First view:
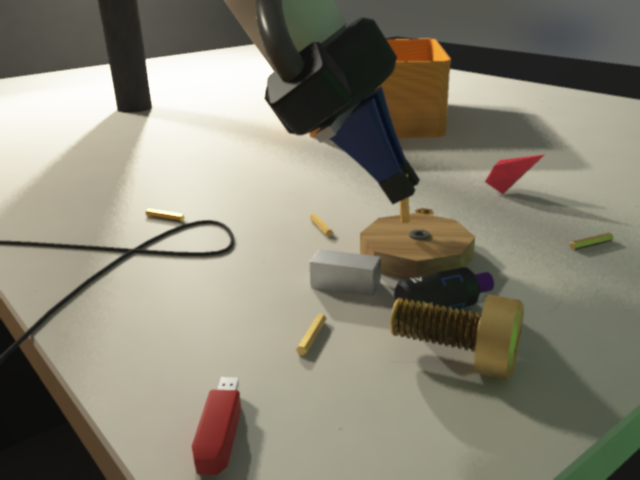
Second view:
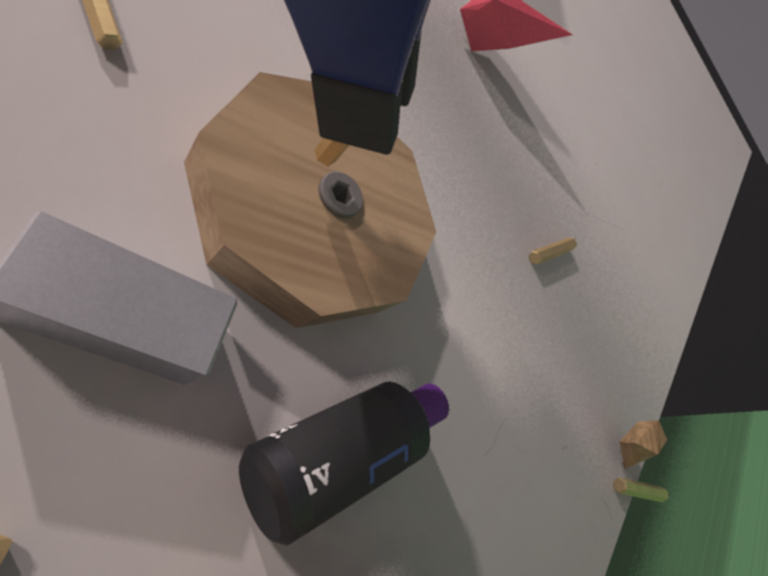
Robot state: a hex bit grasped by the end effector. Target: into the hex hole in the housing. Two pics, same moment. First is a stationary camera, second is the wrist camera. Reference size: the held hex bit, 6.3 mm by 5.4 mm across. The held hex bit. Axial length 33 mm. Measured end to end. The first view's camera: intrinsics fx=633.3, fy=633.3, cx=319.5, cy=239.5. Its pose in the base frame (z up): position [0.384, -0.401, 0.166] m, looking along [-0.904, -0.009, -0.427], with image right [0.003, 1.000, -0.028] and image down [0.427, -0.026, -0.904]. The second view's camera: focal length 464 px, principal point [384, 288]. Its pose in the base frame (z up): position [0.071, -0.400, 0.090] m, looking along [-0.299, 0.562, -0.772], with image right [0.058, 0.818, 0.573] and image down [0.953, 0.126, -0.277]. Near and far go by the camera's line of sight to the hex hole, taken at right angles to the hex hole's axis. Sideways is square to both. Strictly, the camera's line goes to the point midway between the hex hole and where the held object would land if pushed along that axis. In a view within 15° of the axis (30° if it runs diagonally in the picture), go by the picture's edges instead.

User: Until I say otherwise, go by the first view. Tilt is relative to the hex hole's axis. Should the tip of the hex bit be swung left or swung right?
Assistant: It should be swung left.
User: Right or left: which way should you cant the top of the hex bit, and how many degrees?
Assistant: Right, 4 degrees
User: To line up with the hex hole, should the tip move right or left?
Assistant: right
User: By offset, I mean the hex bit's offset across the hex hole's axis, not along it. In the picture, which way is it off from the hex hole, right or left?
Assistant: left
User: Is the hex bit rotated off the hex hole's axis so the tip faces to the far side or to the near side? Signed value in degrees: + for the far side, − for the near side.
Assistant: 0
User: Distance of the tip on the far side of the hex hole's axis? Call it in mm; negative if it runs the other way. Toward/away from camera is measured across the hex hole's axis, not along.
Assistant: 3.8
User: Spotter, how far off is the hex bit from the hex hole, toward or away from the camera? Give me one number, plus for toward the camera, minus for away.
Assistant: -3.8 mm
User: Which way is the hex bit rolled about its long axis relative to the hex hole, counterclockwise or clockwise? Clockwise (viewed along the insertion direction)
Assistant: clockwise
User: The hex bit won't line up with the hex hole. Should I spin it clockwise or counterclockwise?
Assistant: Spin it 11° counterclockwise.
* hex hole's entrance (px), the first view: [419, 233]
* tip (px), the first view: [405, 221]
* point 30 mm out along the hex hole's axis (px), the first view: [421, 190]
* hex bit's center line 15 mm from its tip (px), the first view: [404, 200]
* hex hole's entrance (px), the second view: [343, 193]
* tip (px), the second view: [324, 156]
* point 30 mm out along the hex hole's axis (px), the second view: [409, 136]
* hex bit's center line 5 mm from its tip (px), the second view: [332, 146]
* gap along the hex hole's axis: 6.2 mm
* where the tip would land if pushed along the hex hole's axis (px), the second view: [313, 168]
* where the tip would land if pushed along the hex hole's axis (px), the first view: [404, 230]
